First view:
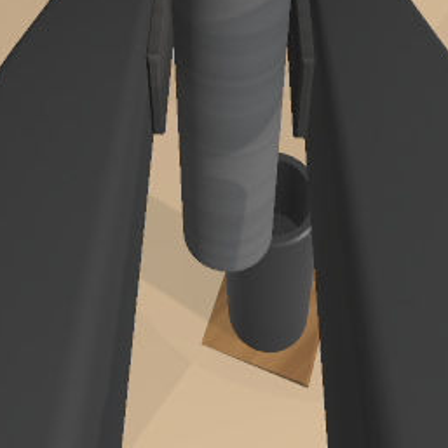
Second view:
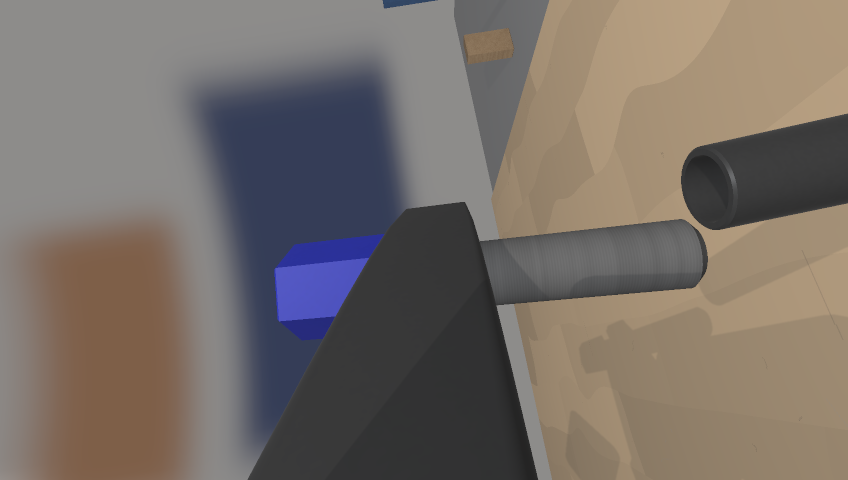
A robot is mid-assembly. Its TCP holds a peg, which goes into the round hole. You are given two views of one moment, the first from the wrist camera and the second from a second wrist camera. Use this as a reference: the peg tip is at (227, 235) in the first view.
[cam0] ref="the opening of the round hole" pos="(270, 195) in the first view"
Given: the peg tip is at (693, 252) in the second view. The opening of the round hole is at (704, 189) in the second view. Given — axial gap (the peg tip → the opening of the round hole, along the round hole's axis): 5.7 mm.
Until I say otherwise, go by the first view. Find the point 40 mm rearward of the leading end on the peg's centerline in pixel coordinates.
(230, 14)
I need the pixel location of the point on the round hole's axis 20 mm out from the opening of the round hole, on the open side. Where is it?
(272, 120)
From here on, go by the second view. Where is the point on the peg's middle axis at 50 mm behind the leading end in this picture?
(397, 282)
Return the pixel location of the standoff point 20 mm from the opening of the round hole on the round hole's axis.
(587, 214)
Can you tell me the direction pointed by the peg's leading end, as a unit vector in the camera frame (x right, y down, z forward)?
[0.98, -0.11, -0.15]
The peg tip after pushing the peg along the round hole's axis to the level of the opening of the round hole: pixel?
(729, 245)
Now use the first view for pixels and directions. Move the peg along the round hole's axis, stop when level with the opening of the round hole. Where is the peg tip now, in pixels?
(228, 253)
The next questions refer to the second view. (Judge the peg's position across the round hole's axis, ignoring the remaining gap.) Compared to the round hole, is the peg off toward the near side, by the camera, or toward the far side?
Toward the near side, 2.3 mm.
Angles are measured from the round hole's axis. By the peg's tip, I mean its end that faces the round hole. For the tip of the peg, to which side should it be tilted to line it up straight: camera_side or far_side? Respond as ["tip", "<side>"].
["tip", "far_side"]
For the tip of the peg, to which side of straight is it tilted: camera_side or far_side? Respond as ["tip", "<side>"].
["tip", "camera_side"]
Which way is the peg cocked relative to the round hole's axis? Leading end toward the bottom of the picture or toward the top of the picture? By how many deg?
down, 6.0°
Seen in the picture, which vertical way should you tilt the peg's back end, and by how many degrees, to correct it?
Down, 6.0°
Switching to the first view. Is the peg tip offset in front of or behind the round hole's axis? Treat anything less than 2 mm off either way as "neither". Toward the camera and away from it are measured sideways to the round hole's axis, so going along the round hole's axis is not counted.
in front
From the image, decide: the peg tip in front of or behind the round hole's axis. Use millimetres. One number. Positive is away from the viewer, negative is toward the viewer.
-8.4
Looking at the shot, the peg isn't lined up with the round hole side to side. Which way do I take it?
Right
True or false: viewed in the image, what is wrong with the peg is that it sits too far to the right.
False
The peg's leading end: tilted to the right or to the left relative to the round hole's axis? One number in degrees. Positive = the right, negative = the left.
-2.0
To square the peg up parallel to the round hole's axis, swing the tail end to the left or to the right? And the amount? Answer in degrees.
left, 2.0°
